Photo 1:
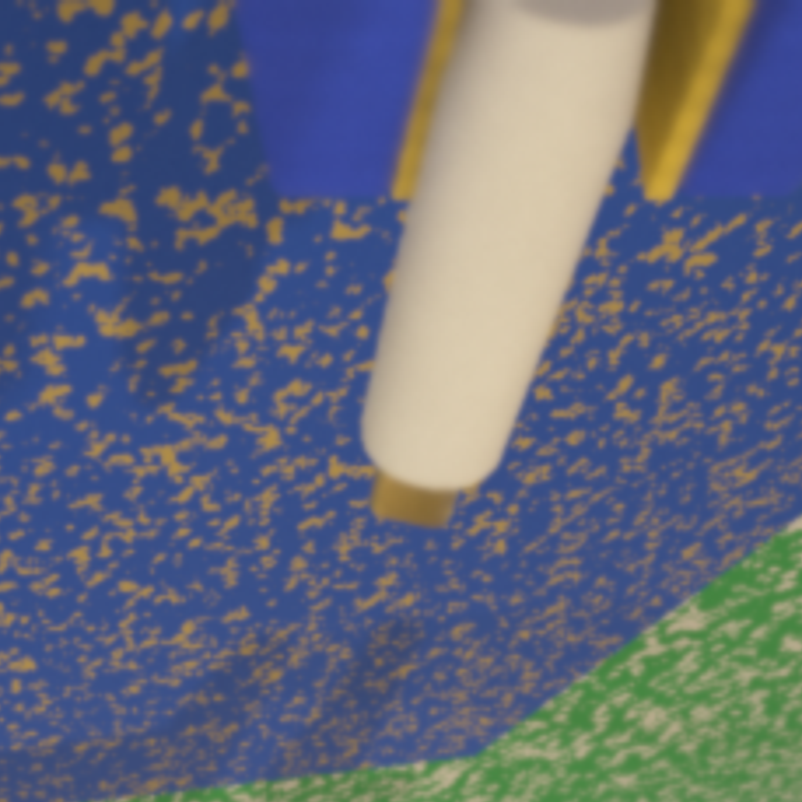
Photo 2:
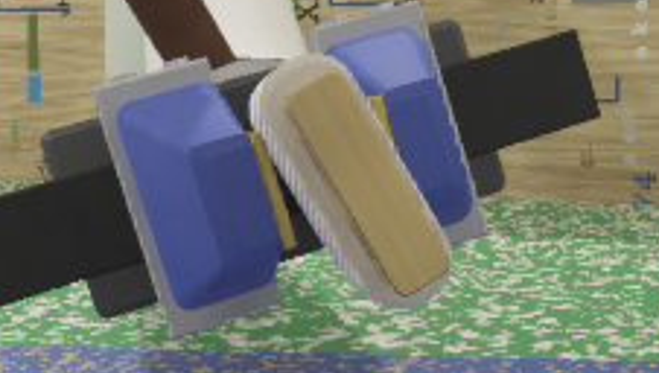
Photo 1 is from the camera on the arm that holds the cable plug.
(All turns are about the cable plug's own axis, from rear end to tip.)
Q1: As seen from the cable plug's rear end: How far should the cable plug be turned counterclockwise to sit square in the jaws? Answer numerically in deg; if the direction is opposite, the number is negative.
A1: 13.1

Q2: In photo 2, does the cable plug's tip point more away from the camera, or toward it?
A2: Toward
